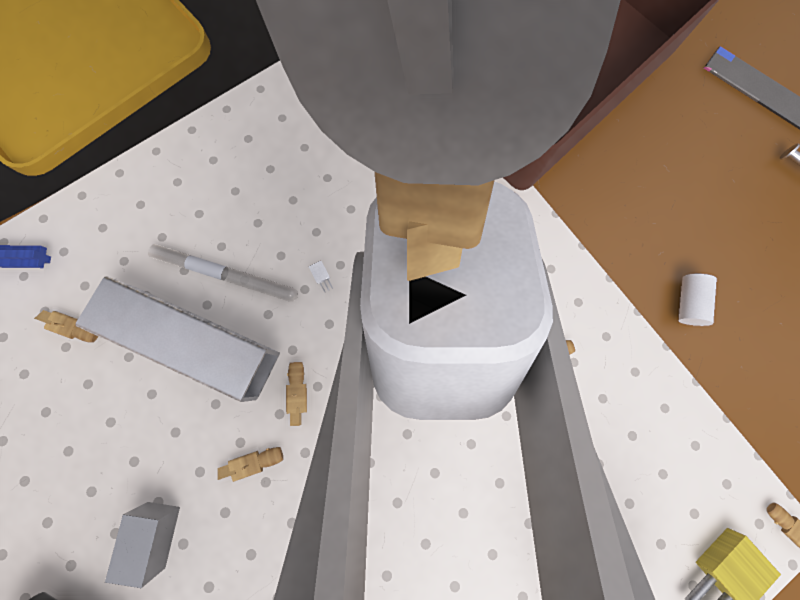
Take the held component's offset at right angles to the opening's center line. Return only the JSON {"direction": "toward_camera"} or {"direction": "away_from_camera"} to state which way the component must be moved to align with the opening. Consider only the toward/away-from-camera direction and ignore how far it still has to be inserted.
{"direction": "toward_camera"}
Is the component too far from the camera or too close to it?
Too far from the camera, by 3.7 mm.
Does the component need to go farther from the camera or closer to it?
Closer to the camera, by 3.7 mm.
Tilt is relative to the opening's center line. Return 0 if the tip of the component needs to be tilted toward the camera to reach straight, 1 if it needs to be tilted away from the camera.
0
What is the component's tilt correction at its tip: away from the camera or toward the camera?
The tip needs 3° toward the camera.
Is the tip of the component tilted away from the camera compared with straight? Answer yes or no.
yes
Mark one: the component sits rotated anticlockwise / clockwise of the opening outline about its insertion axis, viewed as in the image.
clockwise
